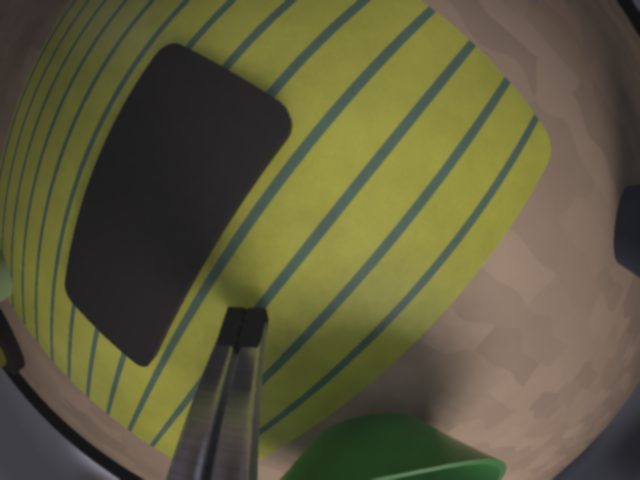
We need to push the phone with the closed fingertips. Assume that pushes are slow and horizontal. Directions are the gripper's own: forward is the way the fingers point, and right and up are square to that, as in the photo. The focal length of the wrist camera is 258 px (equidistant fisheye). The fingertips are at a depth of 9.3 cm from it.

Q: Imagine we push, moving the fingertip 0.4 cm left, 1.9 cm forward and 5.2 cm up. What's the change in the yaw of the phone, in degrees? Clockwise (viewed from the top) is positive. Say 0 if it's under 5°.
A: -15

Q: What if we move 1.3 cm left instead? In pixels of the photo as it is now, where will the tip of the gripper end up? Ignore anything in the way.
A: [216, 311]

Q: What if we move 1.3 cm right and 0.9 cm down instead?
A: [283, 328]
